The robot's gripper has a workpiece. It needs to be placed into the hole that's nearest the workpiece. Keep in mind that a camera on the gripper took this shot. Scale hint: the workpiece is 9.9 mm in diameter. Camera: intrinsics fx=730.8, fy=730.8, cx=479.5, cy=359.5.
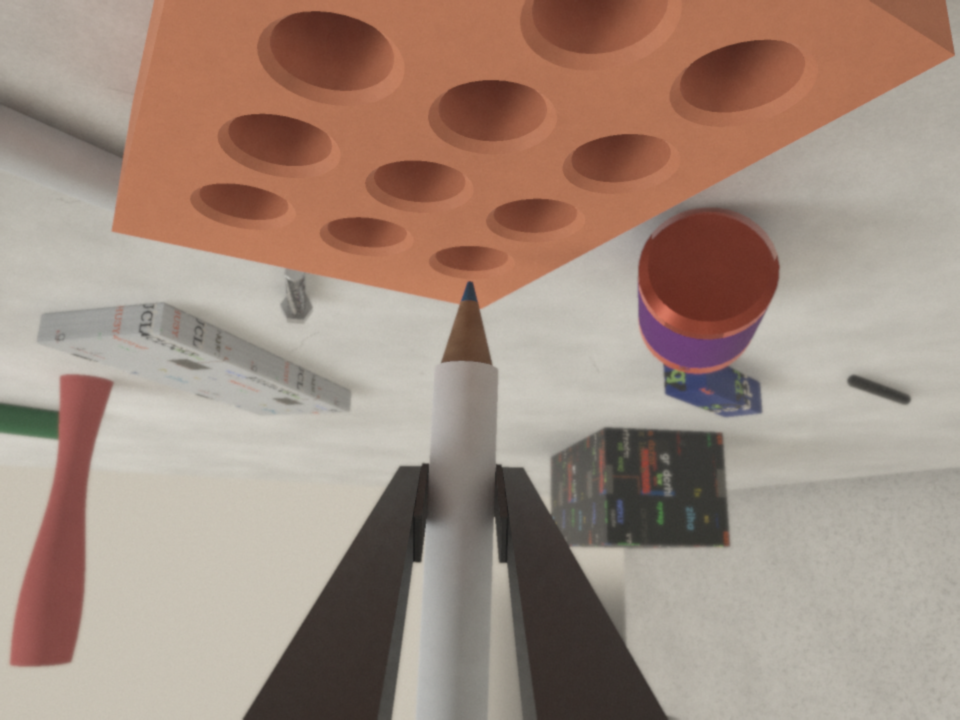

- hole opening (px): (471, 263)
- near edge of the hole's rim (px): (472, 248)
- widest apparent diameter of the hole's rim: 73 px
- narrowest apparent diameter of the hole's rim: 28 px
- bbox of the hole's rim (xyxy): [435, 248, 508, 276]
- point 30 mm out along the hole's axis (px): (467, 440)
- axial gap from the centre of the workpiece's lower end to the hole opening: 5.6 mm
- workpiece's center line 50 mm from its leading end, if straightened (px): (462, 613)
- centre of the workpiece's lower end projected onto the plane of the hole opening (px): (471, 249)

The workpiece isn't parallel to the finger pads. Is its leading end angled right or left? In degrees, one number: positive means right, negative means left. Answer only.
+1

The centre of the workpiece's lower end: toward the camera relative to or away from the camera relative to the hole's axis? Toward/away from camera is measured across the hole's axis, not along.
toward

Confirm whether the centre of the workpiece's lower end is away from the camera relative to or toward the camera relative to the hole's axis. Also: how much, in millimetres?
toward, 5.6 mm

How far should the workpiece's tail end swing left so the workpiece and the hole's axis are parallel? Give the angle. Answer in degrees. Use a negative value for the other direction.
-1
